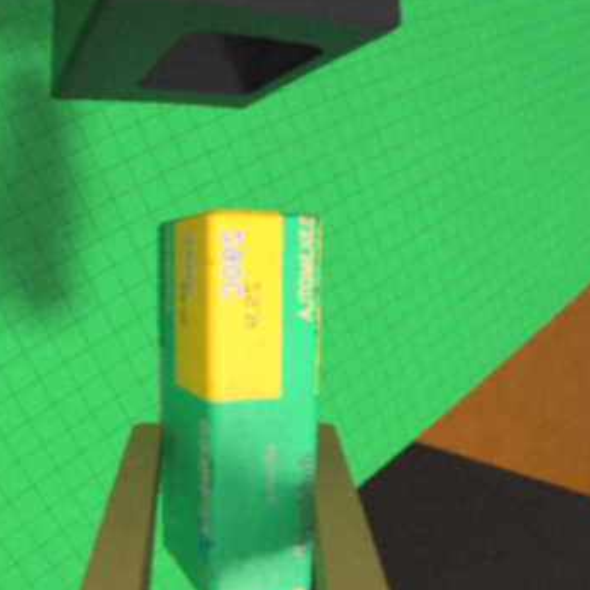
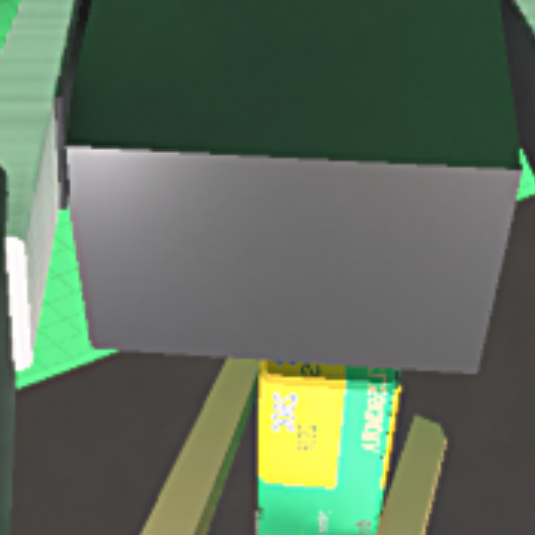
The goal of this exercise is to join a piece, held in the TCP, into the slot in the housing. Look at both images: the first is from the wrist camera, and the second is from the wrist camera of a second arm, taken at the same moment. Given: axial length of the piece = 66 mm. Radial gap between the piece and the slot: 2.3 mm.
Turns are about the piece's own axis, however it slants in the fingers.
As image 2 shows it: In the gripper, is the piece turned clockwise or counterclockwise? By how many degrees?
Counterclockwise, 21.0°
